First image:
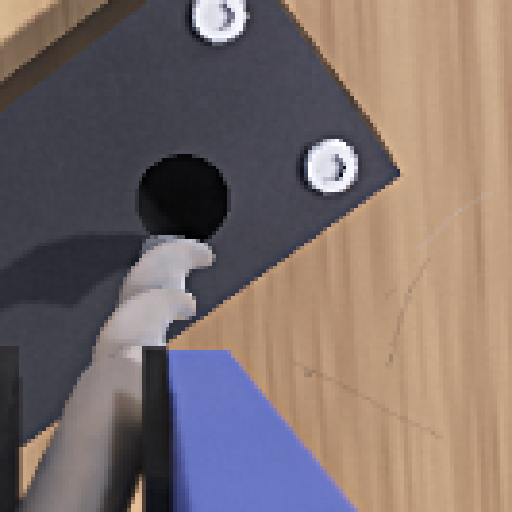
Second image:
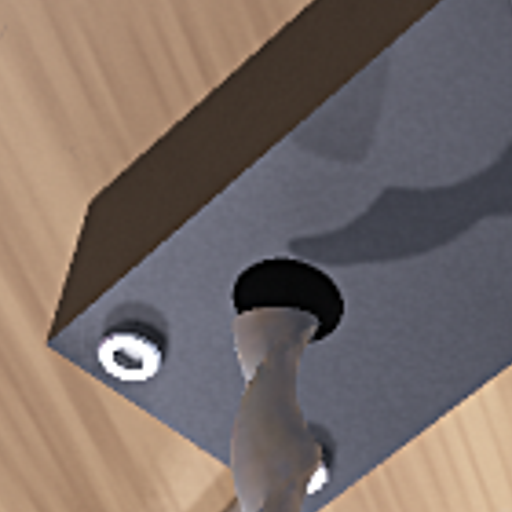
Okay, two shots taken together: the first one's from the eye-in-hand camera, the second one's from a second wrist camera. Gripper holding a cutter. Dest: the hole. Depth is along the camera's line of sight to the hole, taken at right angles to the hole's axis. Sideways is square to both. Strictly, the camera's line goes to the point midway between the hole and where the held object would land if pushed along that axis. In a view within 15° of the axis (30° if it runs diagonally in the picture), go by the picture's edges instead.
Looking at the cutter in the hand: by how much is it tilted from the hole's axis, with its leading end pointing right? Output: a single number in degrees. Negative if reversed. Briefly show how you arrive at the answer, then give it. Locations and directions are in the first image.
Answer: Leading end at (178, 252)
50 mm back along its center line: (119, 399)
If it were straight, that would be at (191, 402)
The difference has a component of 71.9 px left
At about 12.09 px/mm, that's 71.9 / 12.09 = 5.9 mm
Its tail end leans asin(5.9 / 50) = 7° that way, so its leading end points right
So: 7

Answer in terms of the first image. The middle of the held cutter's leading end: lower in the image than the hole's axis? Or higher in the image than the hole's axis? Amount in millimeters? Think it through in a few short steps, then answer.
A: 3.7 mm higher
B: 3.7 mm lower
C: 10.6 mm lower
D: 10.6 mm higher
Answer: Leading end at (178, 252), hole at (182, 200)
Gap along the axis ≈ 8.0 mm
Pushed straight in, it lands at (176, 233)
Its miss has a component of 33.4 px down in the image
Scale that way ≈ 9.11 px/mm
Offset = 33.4 / 9.11 = 3.7 mm
So: B
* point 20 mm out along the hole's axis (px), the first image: (187, 246)
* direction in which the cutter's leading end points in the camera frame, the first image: [0.12, -0.31, 0.94]
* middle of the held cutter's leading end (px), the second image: (276, 322)
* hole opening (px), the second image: (288, 302)
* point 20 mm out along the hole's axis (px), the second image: (262, 440)
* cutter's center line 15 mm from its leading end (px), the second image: (277, 427)
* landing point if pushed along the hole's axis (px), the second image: (285, 269)

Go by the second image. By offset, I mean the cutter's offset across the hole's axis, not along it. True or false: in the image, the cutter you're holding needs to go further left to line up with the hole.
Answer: False

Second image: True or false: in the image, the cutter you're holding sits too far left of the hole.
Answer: True
